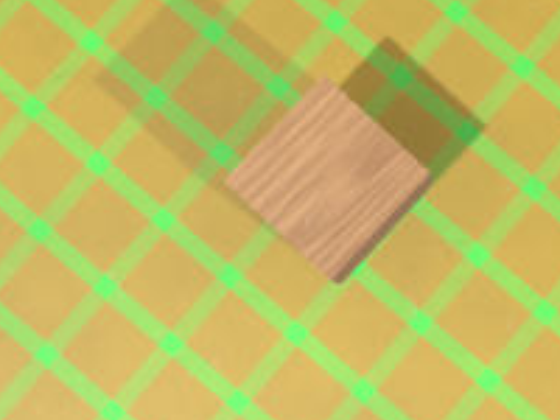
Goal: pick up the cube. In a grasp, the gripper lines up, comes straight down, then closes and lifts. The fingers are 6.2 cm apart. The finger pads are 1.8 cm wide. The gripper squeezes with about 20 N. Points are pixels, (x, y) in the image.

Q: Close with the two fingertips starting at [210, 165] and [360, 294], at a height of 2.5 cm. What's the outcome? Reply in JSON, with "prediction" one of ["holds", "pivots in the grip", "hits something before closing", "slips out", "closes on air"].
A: {"prediction": "holds"}
